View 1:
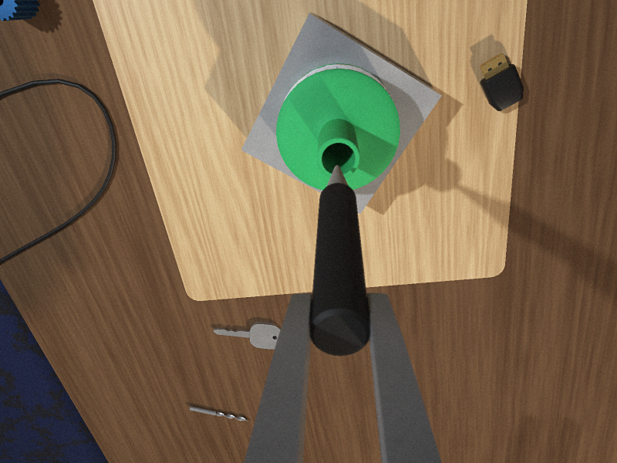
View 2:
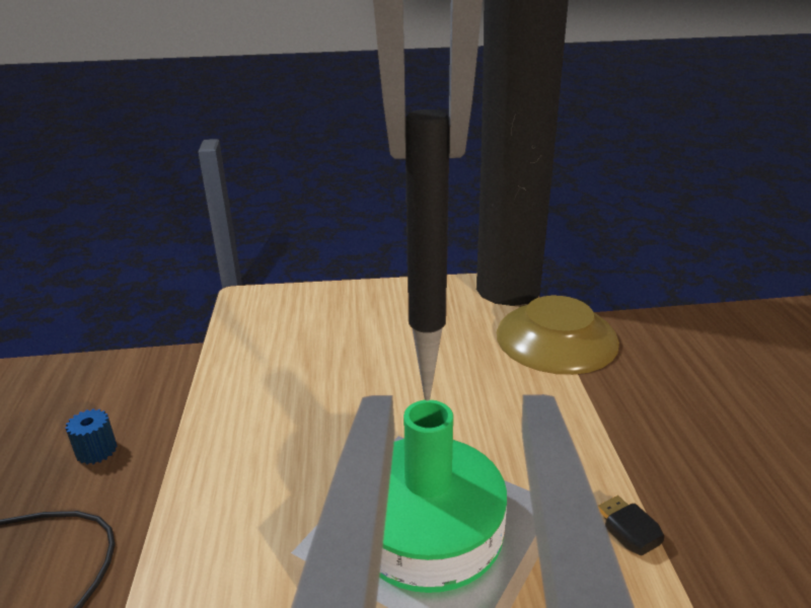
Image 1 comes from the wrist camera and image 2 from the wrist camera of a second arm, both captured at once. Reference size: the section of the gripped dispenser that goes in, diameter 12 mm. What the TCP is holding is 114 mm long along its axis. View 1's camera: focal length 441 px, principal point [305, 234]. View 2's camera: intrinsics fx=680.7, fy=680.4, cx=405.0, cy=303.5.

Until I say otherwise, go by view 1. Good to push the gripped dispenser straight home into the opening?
Yes. It's lined up and straight, so push it straight in.
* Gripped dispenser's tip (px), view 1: [337, 167]
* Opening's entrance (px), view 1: [338, 159]
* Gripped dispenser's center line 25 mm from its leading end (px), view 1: [337, 188]
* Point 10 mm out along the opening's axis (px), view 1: [338, 166]
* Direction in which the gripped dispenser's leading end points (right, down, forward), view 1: [0.06, -0.47, 0.88]
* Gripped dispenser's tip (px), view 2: [427, 398]
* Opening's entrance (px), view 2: [428, 414]
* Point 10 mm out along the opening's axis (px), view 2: [428, 395]
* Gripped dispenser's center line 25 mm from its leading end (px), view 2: [427, 347]
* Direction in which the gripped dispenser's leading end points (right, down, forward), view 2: [0.02, 0.85, 0.52]
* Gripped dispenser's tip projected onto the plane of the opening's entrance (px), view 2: [427, 416]
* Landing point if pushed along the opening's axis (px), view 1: [337, 161]
